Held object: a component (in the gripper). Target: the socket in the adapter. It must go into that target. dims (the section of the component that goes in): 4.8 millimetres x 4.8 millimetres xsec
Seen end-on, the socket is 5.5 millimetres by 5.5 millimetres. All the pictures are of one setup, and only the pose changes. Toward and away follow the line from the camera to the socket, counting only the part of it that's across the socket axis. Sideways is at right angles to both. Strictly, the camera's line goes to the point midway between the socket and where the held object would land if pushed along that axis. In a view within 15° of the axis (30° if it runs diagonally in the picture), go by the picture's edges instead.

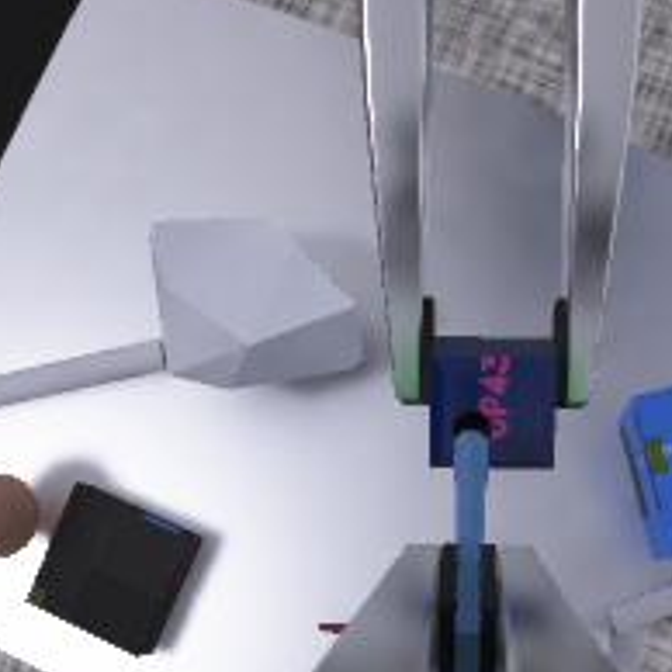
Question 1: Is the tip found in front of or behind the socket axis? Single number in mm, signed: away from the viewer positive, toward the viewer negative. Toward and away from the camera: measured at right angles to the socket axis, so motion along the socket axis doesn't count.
0.0
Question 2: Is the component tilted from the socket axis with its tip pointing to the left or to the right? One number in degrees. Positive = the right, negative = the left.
0
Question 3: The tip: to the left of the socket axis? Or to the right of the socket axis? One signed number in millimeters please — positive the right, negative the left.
0.0
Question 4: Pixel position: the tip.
[471, 445]
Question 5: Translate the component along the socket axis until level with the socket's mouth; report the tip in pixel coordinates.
[471, 429]
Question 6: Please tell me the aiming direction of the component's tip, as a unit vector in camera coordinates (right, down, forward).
[0.01, -0.32, 0.95]

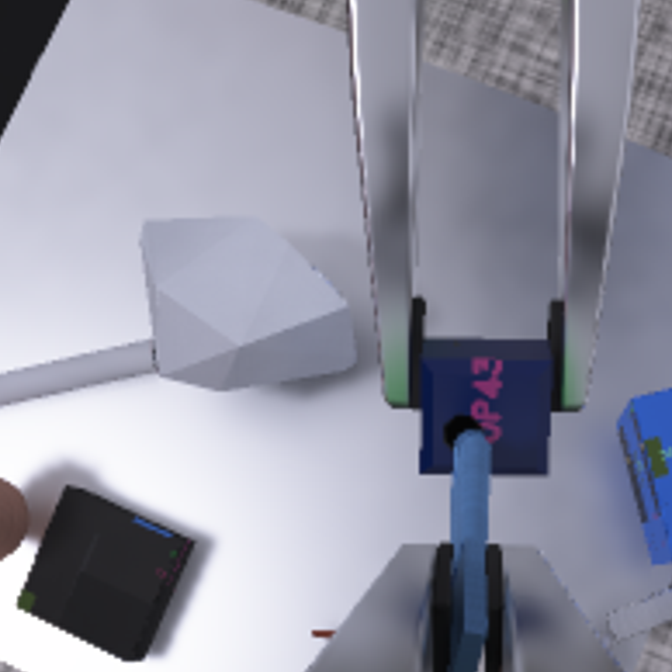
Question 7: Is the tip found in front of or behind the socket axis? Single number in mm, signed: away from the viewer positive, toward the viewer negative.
1.5
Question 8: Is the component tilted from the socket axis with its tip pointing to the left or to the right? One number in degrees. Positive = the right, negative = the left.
0
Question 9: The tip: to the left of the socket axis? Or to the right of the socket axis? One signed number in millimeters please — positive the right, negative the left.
1.3
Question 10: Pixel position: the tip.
[471, 445]
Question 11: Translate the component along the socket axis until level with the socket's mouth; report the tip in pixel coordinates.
[471, 443]
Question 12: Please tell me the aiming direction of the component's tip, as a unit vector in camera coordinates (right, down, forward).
[0.01, -0.32, 0.95]

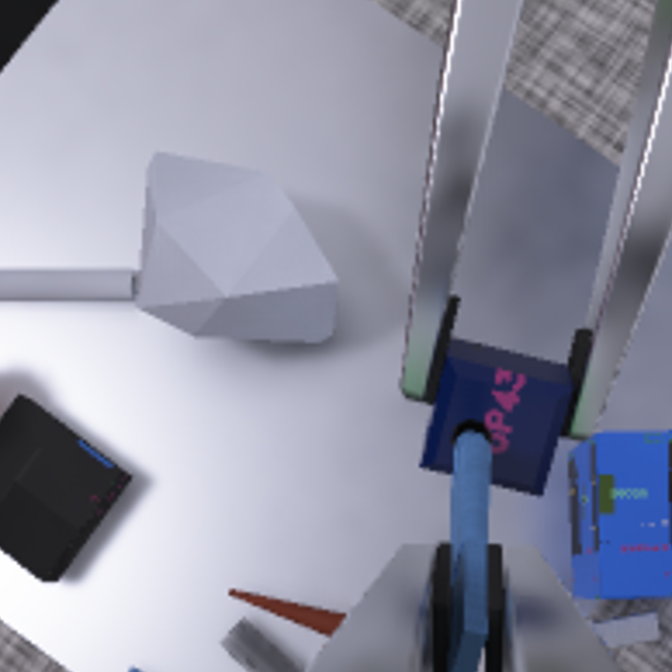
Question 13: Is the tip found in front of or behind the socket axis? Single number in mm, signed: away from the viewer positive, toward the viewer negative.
0.2
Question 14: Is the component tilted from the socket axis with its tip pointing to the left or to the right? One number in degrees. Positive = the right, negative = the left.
0
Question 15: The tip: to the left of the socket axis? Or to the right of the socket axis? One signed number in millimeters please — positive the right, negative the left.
0.0
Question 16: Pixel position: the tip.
[471, 446]
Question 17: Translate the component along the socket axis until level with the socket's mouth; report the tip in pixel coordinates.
[471, 440]
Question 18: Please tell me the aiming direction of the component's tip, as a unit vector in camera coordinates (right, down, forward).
[0.01, -0.32, 0.95]

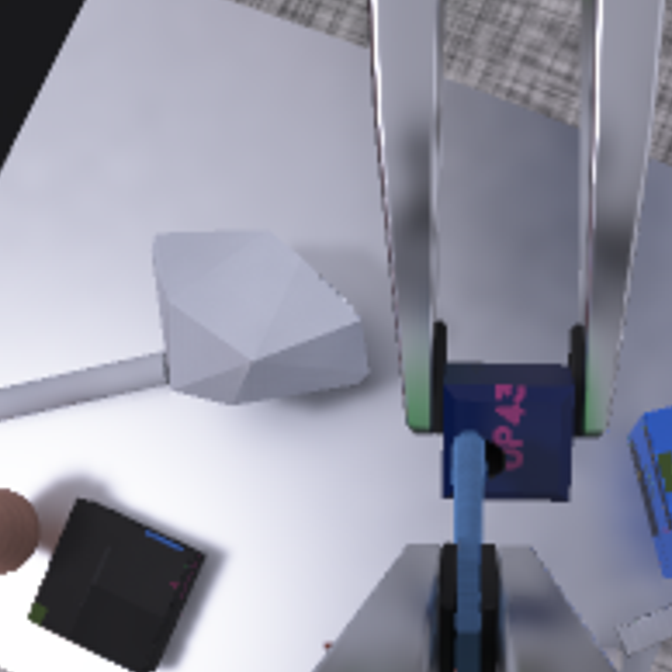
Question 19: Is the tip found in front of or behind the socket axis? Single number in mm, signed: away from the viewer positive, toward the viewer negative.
-2.2
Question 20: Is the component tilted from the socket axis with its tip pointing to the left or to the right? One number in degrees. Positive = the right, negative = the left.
0
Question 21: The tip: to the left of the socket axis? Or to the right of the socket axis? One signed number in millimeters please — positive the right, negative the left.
-2.5
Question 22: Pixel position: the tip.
[468, 446]
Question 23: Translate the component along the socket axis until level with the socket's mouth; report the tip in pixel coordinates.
[468, 446]
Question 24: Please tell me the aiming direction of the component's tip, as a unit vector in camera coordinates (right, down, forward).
[0.00, -0.32, 0.95]

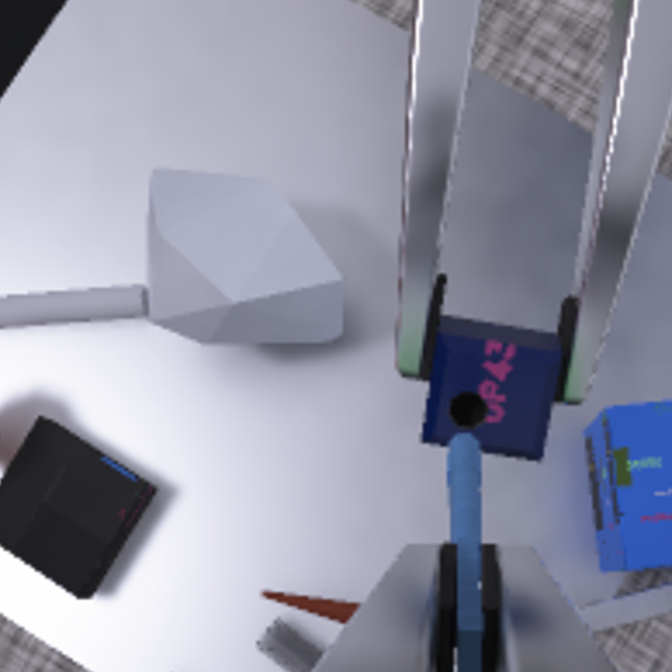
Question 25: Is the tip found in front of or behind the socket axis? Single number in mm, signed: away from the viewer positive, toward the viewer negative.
3.0
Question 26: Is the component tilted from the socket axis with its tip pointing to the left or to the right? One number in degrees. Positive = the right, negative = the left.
-1
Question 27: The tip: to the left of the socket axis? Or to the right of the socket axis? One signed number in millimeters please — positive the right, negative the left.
-0.5
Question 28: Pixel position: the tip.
[463, 448]
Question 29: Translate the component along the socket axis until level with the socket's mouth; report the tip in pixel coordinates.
[464, 428]
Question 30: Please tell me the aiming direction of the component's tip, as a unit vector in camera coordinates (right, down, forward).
[-0.01, -0.31, 0.95]

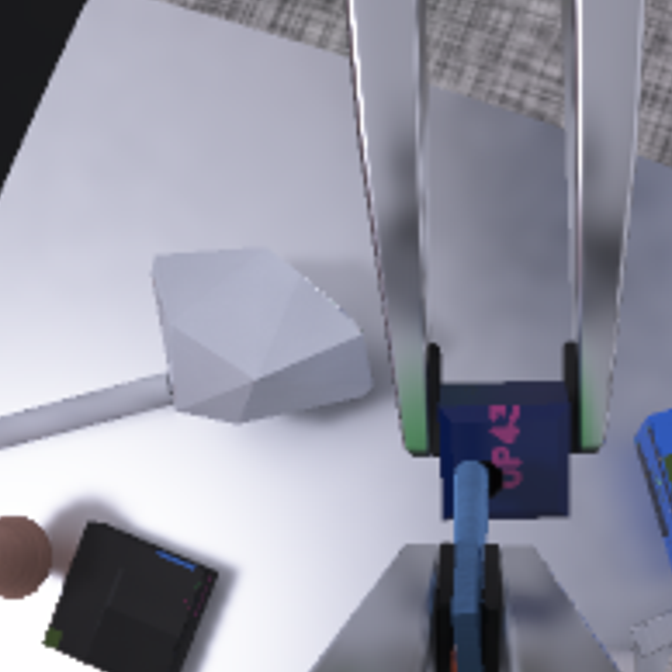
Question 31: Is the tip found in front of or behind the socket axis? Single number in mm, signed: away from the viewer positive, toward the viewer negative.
-0.7
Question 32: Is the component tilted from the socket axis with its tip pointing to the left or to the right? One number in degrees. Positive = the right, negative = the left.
0
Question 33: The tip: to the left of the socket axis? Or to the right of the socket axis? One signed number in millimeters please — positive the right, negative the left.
-1.8
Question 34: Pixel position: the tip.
[472, 476]
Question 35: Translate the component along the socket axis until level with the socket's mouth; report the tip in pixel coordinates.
[472, 475]
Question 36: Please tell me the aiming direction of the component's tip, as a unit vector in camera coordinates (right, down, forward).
[0.01, -0.23, 0.97]

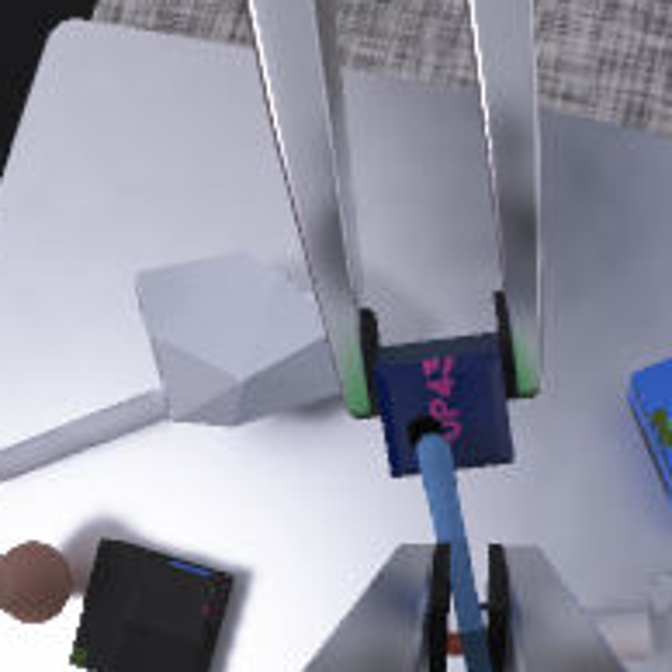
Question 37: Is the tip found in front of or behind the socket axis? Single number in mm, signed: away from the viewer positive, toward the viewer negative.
0.0
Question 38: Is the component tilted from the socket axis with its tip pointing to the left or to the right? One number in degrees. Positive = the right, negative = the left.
-5
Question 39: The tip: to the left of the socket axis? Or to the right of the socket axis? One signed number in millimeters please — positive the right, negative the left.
1.4
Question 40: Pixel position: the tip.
[432, 449]
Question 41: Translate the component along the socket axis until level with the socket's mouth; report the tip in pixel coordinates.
[434, 435]
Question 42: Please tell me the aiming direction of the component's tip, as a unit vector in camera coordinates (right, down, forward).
[-0.09, -0.31, 0.95]

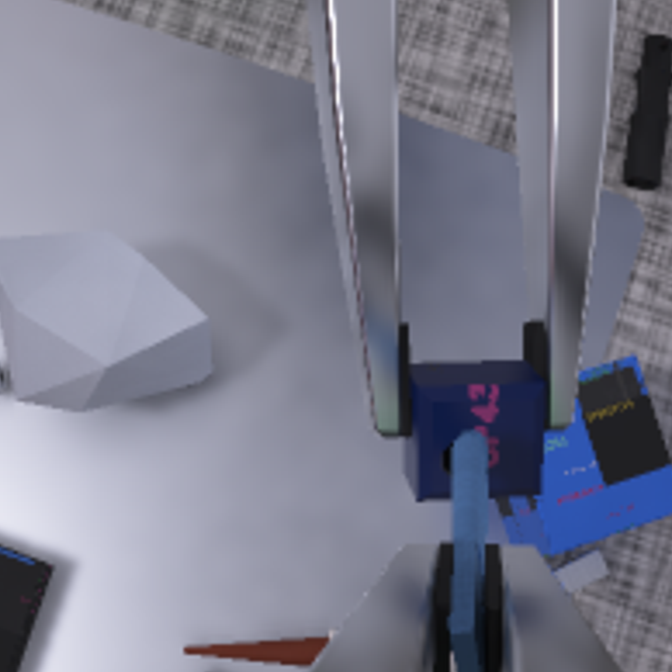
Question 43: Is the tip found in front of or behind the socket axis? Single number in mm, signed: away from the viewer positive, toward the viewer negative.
-1.5
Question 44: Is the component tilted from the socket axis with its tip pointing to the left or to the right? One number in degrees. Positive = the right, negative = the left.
9
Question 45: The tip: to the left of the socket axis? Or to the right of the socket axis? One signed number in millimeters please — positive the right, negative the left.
2.4
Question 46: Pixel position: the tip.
[471, 445]
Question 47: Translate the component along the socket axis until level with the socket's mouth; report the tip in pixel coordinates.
[470, 443]
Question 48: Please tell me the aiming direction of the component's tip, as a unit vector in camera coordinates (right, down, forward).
[0.01, -0.32, 0.95]
